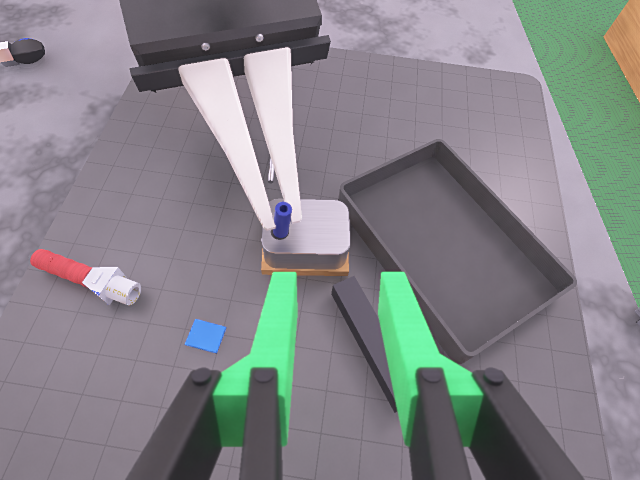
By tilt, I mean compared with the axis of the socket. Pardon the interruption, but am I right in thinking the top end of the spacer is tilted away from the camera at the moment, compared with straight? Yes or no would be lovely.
No

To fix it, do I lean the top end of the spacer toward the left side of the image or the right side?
Left side

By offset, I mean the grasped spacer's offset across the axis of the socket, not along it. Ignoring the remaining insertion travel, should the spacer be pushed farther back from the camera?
Yes.
